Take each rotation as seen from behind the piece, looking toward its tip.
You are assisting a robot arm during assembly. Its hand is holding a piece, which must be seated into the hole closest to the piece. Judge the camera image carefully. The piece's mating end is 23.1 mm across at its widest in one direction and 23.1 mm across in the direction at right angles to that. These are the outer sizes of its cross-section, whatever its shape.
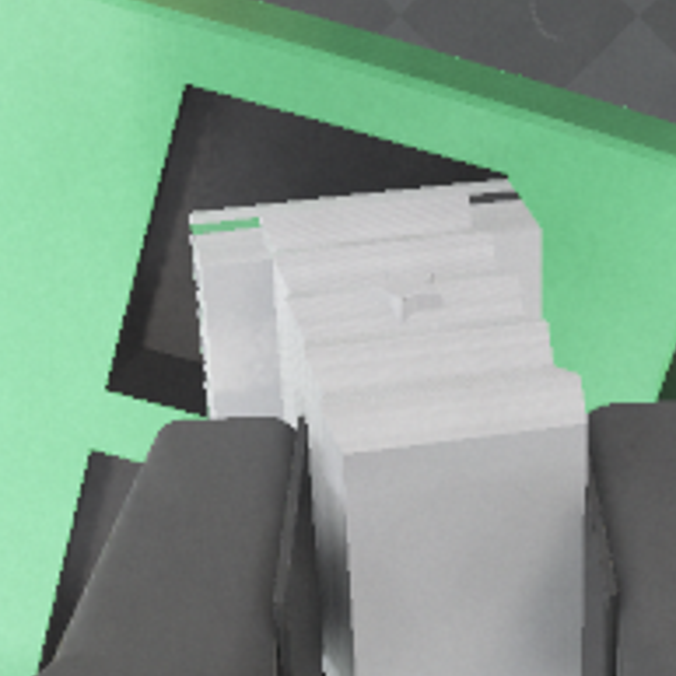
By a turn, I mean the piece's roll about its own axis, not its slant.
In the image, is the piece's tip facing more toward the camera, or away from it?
Away
